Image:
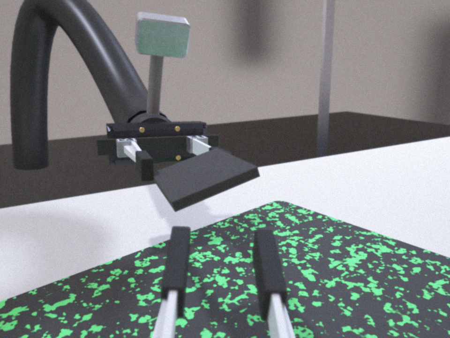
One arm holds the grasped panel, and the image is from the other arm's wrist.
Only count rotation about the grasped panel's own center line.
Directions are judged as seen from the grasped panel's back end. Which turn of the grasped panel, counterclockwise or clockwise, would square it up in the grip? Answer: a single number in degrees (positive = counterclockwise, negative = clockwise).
+18
